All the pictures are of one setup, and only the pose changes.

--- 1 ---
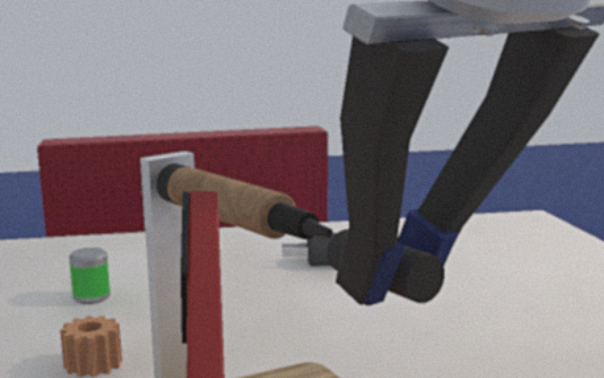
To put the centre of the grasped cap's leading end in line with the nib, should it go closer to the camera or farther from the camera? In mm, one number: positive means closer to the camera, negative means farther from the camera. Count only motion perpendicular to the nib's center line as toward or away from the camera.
2.3
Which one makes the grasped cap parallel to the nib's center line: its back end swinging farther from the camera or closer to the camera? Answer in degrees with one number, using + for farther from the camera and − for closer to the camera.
6
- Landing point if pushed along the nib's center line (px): [330, 245]
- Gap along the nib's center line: 6.6 mm

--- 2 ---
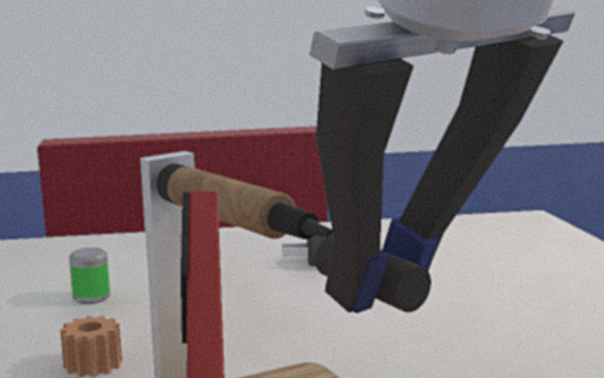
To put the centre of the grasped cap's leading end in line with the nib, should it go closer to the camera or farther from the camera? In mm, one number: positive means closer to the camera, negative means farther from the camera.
3.6
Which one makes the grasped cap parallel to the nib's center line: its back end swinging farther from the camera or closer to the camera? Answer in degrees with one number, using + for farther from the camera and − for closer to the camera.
1
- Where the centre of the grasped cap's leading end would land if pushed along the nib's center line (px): [330, 254]
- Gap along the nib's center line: 0.4 mm

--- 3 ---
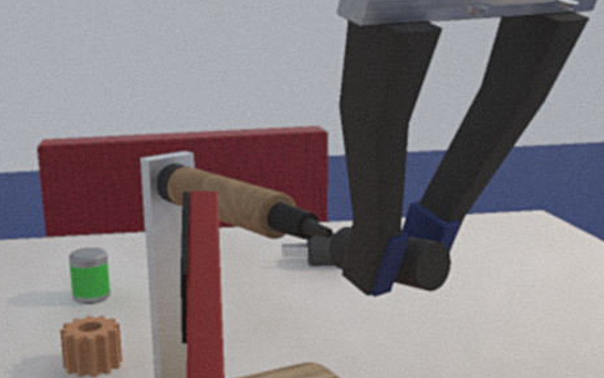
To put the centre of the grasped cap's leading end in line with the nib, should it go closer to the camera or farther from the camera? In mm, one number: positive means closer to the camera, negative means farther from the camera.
3.1
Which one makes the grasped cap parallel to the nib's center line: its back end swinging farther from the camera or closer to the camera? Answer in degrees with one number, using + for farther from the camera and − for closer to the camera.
4
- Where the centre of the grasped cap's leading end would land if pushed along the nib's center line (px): [332, 243]
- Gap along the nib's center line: 5.9 mm

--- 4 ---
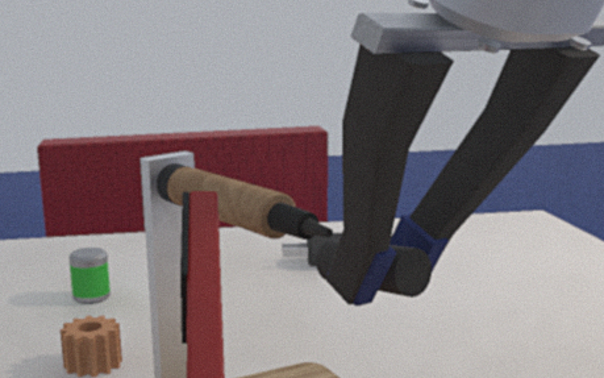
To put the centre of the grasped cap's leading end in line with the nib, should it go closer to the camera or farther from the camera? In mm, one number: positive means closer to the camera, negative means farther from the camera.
4.2
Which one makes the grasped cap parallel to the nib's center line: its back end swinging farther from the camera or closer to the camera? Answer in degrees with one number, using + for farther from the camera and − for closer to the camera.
7
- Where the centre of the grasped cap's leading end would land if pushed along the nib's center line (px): [329, 259]
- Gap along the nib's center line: 1.3 mm
